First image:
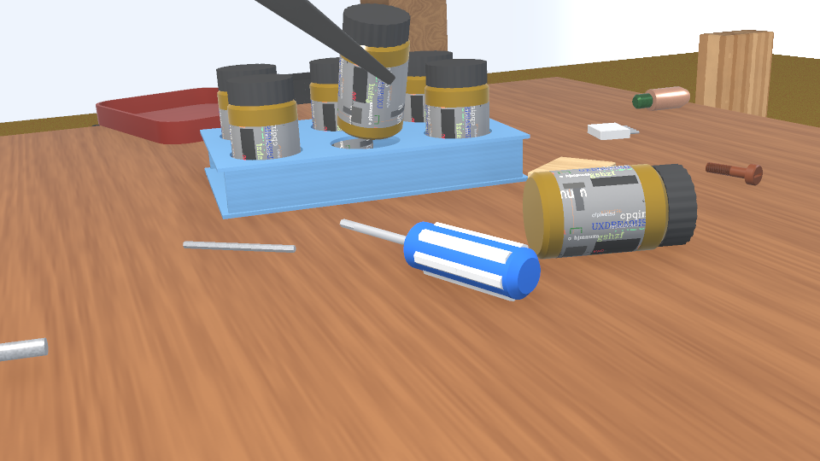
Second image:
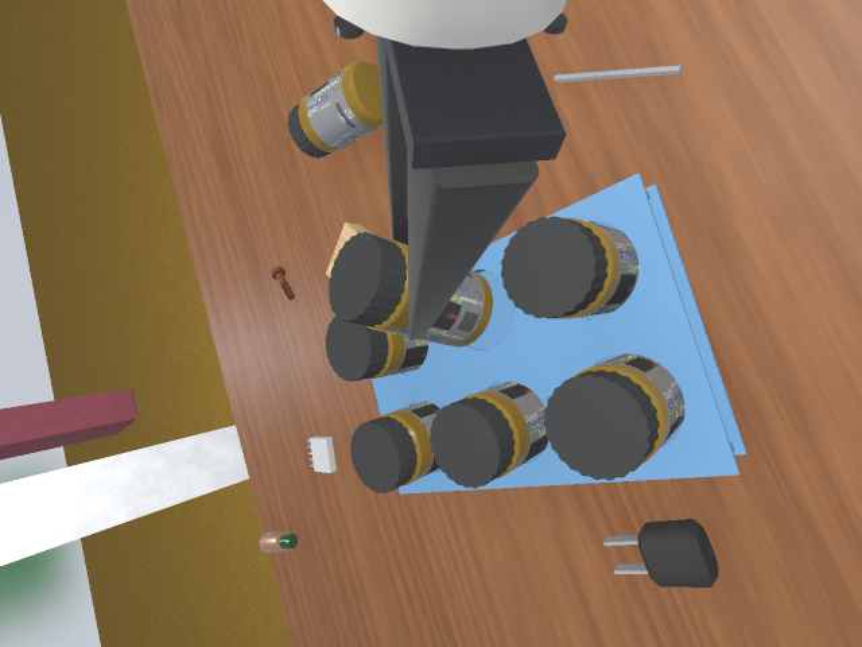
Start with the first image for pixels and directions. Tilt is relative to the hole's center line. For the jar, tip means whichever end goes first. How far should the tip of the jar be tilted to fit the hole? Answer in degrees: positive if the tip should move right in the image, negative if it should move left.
+6°

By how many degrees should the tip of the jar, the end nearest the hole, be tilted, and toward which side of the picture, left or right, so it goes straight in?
6° to the right

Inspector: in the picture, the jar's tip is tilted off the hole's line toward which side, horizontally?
Left

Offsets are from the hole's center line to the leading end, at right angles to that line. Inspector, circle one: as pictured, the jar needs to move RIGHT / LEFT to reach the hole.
Left

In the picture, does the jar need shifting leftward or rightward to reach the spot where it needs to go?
It needs shifting leftward.

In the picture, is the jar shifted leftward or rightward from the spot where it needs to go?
It's shifted rightward.

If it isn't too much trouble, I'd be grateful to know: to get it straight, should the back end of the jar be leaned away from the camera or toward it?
Away
